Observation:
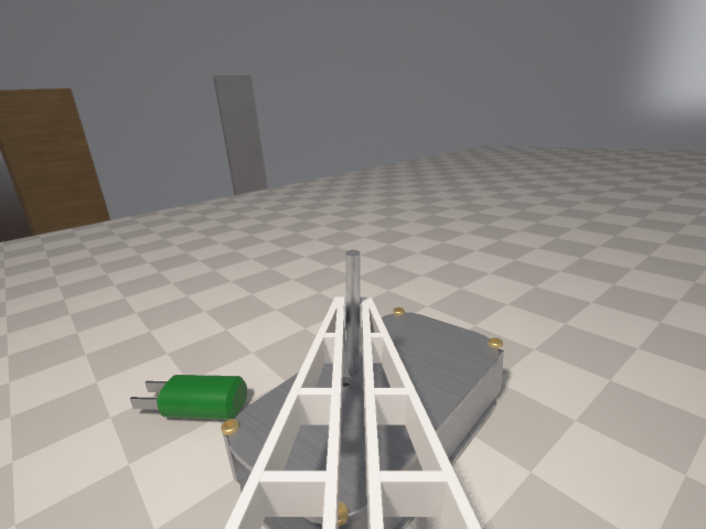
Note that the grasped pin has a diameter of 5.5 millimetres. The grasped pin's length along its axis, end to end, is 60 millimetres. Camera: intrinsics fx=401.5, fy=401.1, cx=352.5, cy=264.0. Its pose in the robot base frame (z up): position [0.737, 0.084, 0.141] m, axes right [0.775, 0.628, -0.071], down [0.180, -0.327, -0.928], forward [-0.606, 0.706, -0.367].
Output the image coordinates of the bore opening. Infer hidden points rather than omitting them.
(344, 381)

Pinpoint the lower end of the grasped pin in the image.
(352, 376)

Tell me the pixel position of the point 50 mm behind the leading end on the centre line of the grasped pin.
(352, 276)

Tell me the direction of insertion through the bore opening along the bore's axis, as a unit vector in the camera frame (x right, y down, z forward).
[0.07, 0.93, 0.37]

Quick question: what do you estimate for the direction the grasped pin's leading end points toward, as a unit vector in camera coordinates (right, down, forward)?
[0.00, 0.89, 0.46]

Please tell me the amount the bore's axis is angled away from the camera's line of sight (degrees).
52 deg

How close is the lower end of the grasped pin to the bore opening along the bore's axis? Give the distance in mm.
1.5 mm

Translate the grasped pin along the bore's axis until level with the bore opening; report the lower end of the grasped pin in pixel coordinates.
(353, 379)

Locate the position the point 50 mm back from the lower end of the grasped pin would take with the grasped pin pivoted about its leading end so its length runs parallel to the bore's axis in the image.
(343, 270)

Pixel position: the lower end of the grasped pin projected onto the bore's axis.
(343, 379)

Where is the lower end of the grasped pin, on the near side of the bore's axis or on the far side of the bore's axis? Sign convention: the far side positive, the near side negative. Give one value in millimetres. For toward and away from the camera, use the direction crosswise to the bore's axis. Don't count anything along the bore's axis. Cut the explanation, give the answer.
1.2

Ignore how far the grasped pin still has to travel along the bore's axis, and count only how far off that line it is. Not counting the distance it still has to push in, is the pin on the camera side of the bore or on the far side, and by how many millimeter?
On the far side, 1.2 mm.

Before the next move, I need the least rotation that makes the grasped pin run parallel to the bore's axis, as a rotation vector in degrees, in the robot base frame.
[-2, -7, 0]

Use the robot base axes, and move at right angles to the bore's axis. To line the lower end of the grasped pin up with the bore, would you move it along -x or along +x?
-x

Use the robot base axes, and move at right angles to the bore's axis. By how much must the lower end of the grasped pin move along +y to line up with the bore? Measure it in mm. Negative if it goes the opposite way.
-3.7

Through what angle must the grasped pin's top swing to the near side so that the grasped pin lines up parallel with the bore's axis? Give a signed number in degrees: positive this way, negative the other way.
-6

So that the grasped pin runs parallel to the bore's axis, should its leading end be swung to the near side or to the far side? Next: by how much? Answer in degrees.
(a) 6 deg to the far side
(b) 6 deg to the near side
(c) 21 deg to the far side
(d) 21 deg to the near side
b

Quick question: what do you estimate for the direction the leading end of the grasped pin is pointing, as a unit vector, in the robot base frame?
[-0.12, 0.03, -0.99]
